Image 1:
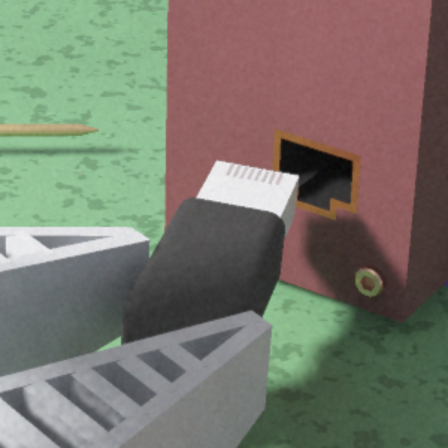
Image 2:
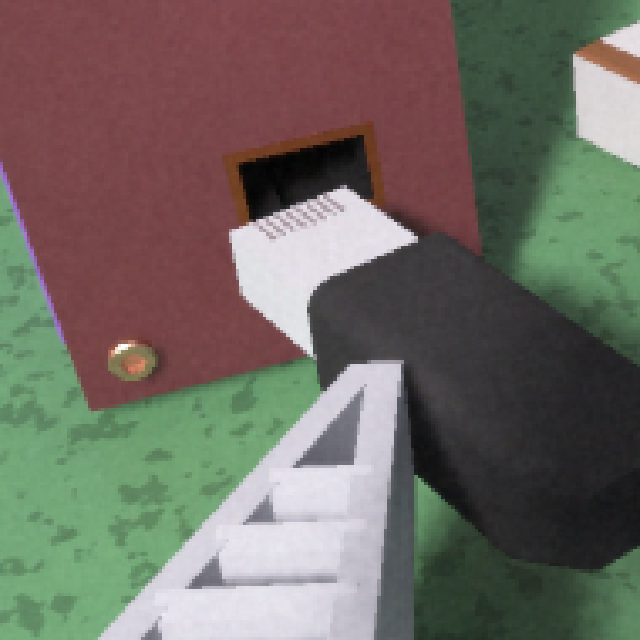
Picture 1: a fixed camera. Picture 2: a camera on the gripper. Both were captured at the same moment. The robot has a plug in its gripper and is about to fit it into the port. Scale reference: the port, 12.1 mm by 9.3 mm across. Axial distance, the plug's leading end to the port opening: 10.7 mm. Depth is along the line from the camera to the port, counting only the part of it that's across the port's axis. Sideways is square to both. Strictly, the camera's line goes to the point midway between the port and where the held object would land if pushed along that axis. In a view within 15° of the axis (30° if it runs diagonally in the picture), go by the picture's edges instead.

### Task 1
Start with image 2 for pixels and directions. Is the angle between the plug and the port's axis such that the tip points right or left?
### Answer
left
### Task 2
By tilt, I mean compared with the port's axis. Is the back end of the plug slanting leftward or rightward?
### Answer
It slants rightward.
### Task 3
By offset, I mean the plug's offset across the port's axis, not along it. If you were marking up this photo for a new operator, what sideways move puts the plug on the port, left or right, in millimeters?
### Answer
Right, 3.2 mm
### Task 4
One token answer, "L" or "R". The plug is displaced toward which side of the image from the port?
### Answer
L
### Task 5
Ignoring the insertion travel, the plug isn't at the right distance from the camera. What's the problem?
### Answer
It's too close to the camera.
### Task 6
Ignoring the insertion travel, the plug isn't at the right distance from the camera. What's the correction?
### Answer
Move it farther from the camera.
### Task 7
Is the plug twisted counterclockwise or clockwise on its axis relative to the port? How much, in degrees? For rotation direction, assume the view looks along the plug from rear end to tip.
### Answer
3° clockwise
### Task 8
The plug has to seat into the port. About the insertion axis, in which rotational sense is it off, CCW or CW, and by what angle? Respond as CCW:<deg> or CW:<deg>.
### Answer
CW:3
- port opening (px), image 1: (315, 171)
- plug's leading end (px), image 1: (256, 188)
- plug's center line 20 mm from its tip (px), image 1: (221, 258)
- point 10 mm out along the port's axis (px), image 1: (278, 197)
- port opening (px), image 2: (307, 180)
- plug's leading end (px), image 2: (292, 239)
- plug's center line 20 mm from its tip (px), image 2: (418, 338)
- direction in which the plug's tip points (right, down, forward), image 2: [-0.61, -0.45, 0.65]
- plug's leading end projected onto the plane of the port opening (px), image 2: (271, 182)
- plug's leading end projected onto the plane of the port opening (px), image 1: (296, 160)
